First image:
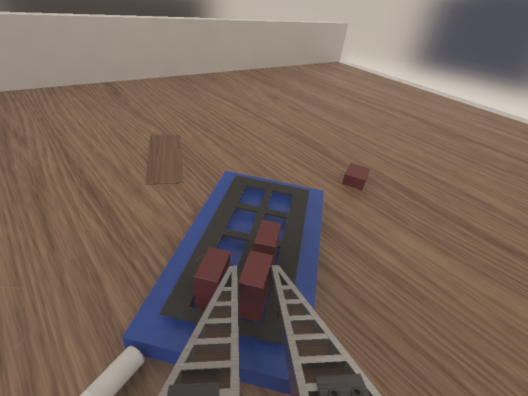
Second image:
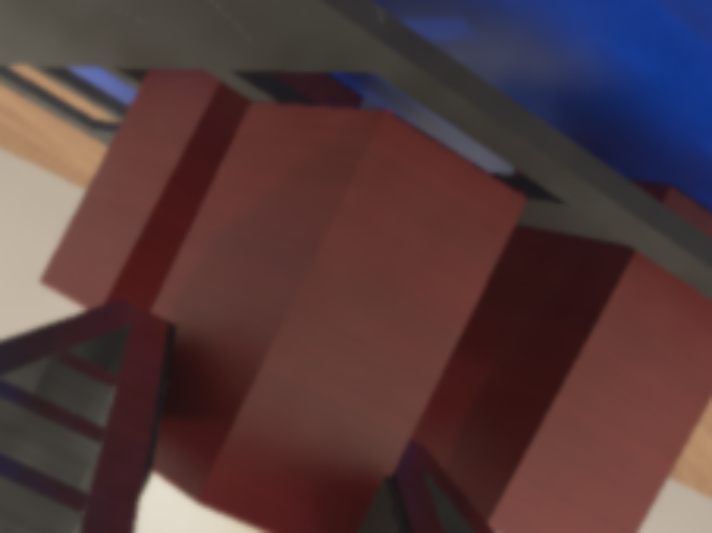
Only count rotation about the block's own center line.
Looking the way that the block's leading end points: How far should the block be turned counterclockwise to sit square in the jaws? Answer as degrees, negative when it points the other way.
18

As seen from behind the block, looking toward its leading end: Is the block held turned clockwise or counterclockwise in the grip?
Clockwise

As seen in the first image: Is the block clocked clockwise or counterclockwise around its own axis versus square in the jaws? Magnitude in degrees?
Clockwise, 18 degrees

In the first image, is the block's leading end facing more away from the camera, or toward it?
Away

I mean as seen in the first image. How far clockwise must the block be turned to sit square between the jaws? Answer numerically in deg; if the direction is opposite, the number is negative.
-18
